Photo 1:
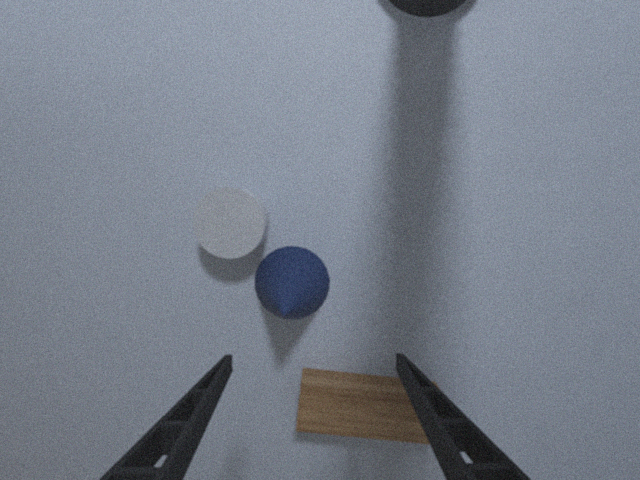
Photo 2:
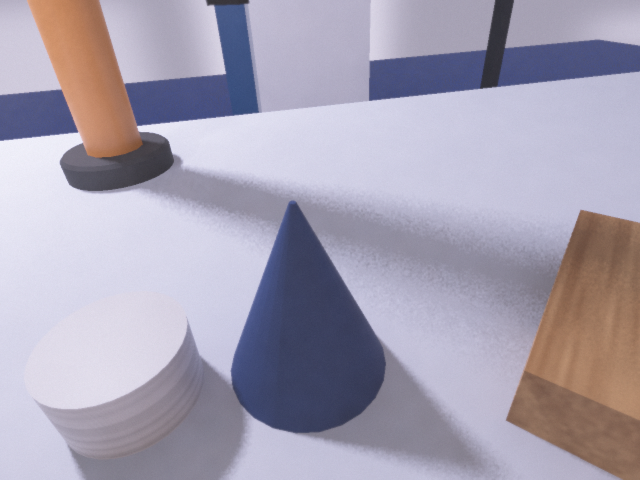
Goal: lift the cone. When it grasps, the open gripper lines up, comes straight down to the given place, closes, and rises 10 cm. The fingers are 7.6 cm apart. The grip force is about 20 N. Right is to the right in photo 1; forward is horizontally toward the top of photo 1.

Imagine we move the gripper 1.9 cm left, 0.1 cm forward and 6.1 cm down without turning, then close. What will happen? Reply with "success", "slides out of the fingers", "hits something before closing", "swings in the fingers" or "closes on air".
success

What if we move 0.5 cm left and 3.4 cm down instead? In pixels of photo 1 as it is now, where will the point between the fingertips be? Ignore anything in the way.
(304, 332)

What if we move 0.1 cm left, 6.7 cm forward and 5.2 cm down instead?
(313, 213)

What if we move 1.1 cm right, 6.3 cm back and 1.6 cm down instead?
(334, 457)

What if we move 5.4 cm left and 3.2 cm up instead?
(167, 406)

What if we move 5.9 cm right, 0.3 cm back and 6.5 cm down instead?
(403, 317)

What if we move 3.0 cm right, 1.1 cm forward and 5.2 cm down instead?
(362, 303)

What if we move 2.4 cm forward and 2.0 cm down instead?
(314, 298)

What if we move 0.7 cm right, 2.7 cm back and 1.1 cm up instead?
(329, 432)
